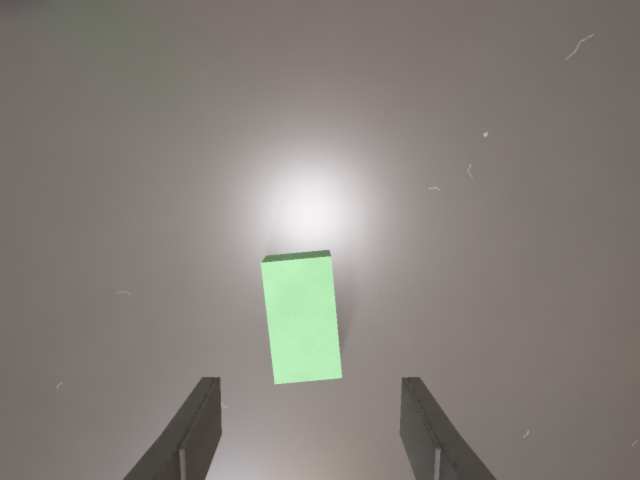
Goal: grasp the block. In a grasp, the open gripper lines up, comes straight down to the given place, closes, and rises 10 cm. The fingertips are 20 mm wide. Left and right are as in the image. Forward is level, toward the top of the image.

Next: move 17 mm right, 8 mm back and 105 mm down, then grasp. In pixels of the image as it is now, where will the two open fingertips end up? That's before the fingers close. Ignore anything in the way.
(291, 318) and (388, 318)

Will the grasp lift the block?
No

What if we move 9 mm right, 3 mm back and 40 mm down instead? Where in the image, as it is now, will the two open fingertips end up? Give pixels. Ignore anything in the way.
(264, 358) and (398, 358)
